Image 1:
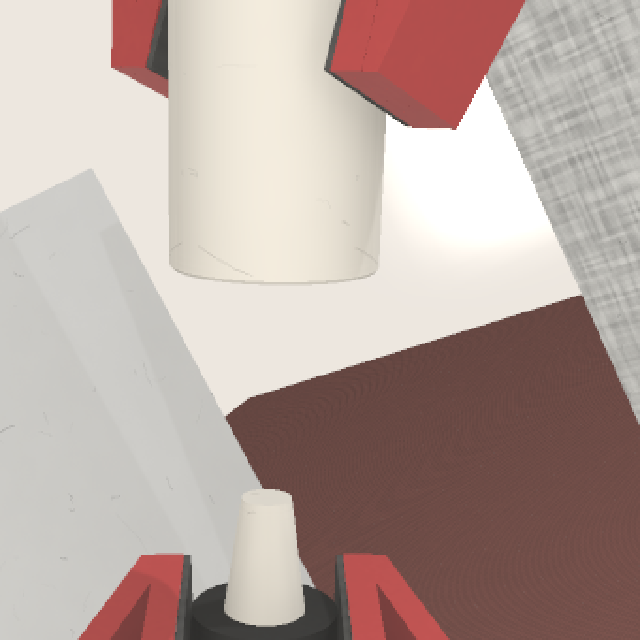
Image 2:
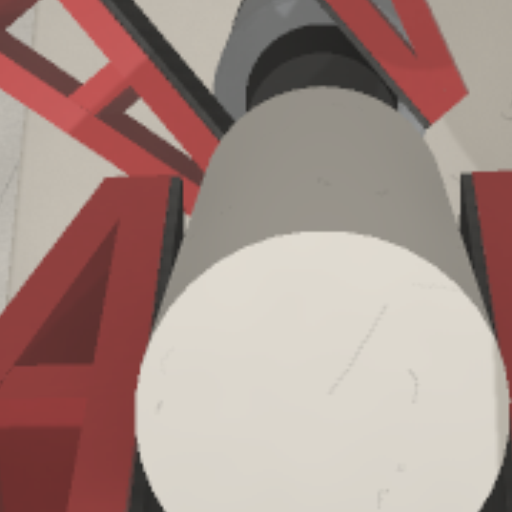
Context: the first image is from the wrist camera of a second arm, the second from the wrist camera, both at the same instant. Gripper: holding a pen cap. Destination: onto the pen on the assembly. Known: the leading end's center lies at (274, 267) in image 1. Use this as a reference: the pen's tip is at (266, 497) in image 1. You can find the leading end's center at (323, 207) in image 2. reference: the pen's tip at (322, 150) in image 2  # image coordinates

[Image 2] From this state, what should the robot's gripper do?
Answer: It's lined up and straight, so slide it straight on.
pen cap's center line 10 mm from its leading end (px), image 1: (276, 149)
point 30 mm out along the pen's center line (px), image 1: (273, 164)
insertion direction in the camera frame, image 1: [-0.02, 0.95, 0.30]
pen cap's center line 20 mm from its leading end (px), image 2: (323, 273)
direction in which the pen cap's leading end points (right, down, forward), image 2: [-0.03, -0.12, 0.99]
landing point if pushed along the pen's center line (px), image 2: (322, 154)
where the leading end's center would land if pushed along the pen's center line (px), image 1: (269, 496)
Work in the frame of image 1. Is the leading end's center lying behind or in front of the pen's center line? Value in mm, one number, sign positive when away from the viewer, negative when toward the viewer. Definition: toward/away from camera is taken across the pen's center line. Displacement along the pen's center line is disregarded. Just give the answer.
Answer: 0
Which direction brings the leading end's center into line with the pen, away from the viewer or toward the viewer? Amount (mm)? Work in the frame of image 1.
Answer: 0 mm
